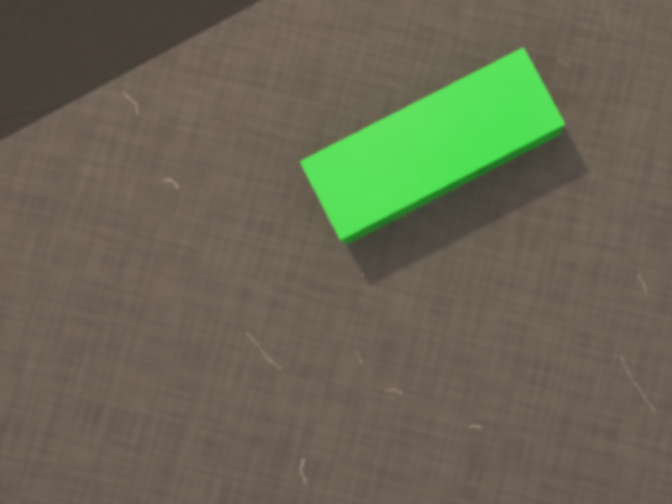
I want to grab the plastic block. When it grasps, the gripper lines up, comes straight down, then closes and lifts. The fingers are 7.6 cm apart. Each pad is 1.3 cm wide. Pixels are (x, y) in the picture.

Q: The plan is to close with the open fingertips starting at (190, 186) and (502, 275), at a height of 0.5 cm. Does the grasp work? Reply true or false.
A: false
